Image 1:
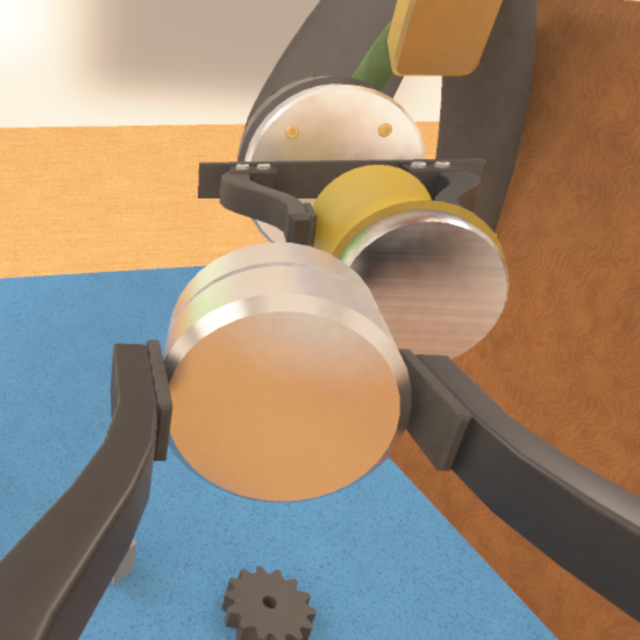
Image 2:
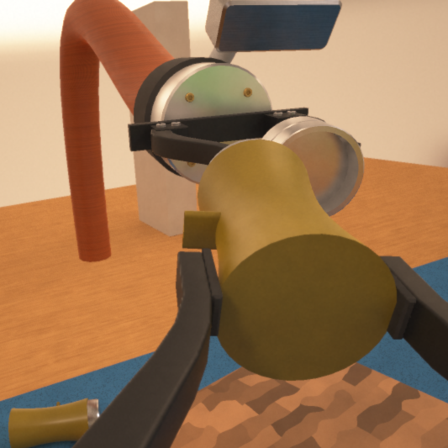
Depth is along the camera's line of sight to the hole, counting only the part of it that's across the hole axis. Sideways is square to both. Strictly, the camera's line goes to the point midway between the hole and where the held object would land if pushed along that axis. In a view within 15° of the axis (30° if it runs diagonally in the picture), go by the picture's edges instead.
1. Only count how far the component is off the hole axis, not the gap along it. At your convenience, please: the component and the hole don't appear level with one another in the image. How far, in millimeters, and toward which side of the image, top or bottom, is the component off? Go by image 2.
Toward the top, 1.9 mm

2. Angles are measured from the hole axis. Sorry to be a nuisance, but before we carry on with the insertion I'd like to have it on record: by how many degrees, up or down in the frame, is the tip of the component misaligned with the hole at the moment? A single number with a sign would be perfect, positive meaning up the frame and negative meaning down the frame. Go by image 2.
+5.0°

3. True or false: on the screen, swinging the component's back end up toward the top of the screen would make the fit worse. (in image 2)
False

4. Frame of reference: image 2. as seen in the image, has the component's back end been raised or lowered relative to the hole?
it's been lowered.

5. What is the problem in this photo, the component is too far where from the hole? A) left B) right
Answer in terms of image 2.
A

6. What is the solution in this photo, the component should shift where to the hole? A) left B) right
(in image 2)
B

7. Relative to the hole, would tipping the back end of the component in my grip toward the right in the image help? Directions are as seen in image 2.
Yes

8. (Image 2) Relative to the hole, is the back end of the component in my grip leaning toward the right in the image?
No

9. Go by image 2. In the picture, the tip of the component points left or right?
right
